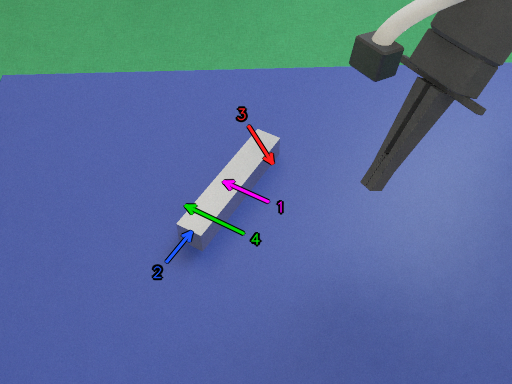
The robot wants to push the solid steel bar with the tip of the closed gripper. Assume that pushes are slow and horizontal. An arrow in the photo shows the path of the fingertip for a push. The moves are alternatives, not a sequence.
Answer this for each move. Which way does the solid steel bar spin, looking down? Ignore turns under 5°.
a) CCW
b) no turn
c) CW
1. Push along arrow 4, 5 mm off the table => c
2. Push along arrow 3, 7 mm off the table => c
